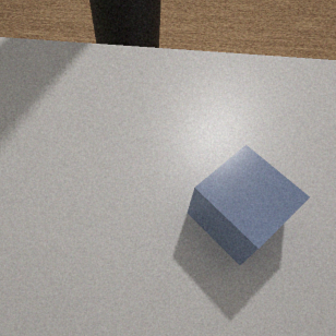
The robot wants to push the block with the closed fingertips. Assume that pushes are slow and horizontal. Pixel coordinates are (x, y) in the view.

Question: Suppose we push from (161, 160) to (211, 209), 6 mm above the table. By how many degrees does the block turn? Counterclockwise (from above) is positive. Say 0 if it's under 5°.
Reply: 15
